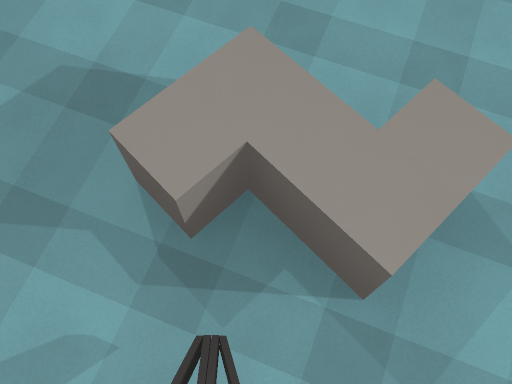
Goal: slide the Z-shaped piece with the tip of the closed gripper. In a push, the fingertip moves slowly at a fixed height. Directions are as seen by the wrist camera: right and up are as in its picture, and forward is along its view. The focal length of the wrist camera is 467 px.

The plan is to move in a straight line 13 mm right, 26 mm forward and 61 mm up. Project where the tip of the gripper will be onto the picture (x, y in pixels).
(265, 102)

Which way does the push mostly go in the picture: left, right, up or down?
up

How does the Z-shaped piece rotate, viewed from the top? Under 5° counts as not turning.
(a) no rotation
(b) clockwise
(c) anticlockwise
b

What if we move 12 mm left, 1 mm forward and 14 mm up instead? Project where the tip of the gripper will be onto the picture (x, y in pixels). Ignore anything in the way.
(162, 280)

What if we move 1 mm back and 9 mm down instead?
(211, 382)

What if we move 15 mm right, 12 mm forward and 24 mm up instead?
(273, 236)
